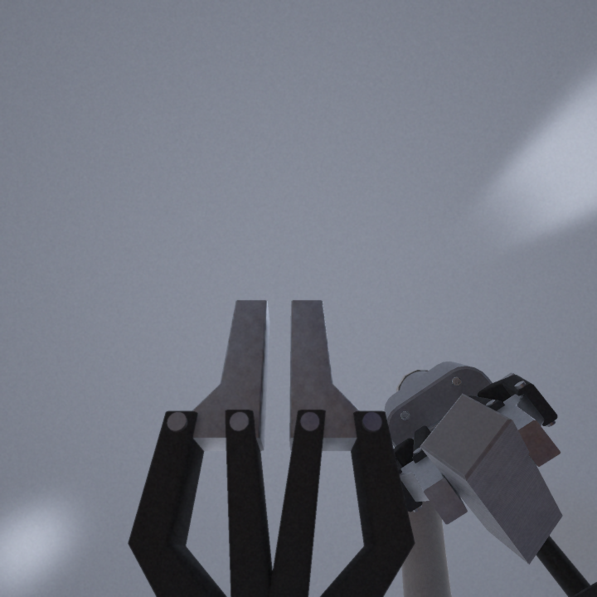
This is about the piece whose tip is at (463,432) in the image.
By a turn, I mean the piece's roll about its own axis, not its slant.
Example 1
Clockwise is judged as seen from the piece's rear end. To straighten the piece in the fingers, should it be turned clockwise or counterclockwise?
counterclockwise
